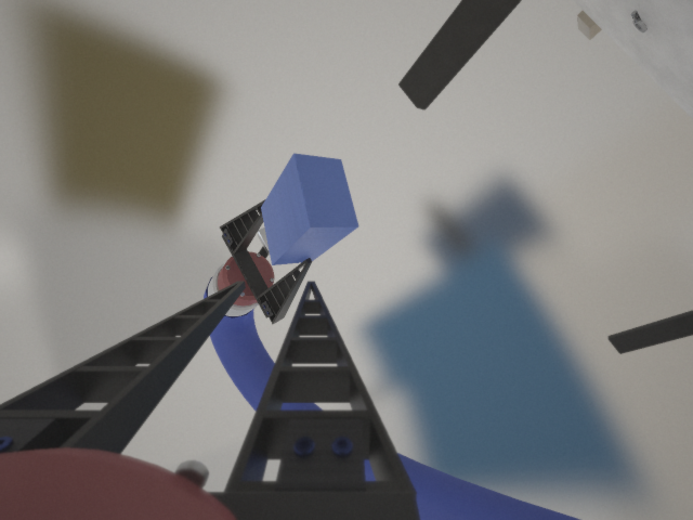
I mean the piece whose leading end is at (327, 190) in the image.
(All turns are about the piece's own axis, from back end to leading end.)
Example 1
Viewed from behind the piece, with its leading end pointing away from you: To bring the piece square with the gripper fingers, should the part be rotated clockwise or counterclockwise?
clockwise
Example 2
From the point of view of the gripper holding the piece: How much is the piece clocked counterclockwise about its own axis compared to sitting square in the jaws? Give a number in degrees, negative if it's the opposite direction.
18.5
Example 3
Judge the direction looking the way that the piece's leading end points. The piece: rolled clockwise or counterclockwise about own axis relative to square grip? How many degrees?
18.5° counterclockwise
